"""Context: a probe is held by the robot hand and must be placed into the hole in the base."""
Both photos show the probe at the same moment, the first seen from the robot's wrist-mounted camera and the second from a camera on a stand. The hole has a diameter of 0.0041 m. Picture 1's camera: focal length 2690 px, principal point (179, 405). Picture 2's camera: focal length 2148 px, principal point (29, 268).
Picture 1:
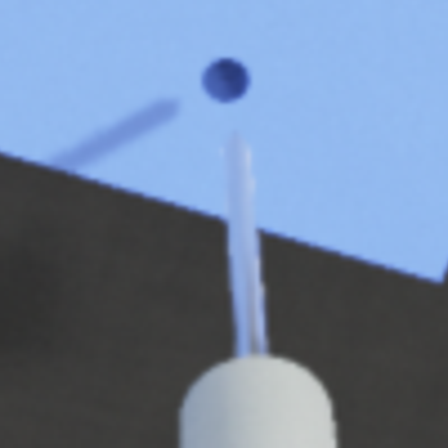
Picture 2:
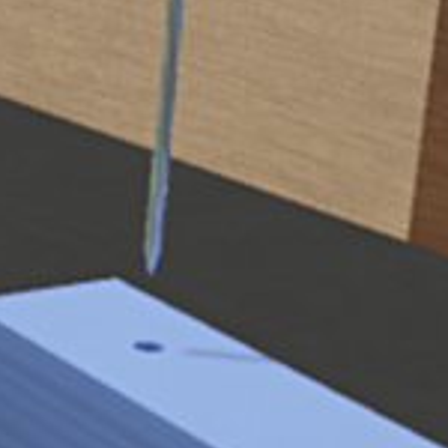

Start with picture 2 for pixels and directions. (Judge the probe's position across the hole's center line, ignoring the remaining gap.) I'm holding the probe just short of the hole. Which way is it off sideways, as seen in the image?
Left.
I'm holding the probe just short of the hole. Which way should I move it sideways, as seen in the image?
Right.
